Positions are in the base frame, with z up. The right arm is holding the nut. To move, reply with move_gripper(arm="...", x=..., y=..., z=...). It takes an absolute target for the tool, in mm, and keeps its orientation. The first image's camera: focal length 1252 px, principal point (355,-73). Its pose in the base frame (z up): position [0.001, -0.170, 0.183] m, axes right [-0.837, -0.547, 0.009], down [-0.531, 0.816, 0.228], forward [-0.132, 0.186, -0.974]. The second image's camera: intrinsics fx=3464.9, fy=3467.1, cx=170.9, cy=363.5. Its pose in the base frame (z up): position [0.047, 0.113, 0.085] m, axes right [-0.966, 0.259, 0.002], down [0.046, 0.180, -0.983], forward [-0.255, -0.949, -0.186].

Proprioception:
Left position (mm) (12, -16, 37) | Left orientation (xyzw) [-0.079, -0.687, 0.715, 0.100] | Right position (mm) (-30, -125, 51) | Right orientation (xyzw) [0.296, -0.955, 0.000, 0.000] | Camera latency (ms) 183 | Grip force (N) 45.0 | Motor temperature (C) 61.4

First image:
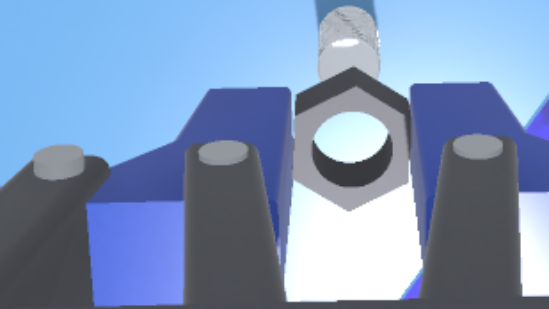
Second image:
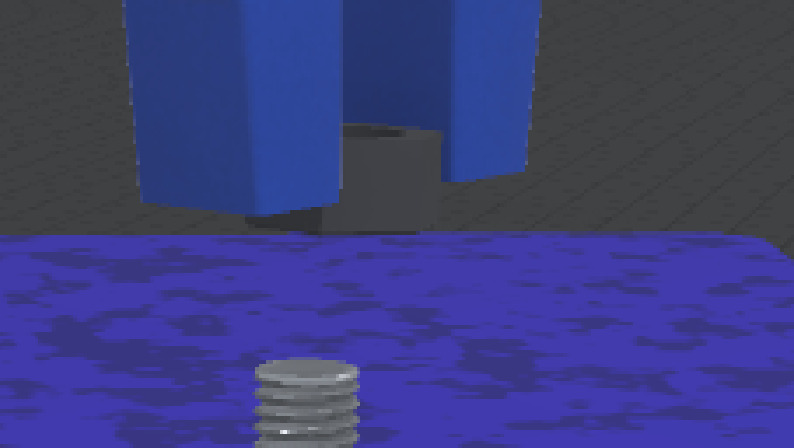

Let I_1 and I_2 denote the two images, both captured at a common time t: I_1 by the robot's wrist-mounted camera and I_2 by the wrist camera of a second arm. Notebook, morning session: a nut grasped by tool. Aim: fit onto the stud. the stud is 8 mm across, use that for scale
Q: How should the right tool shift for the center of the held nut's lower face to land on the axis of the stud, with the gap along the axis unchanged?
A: move_gripper(arm="right", x=-28, y=-128, z=51)
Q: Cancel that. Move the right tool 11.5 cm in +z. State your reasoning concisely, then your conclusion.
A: Now at (-30, -125, 51)
Move by (0, 0, 115)
x: -30 + 0 = -30
y: -125 + 0 = -125
z: 51 + 115 = 166
Answer: move_gripper(arm="right", x=-30, y=-125, z=166)
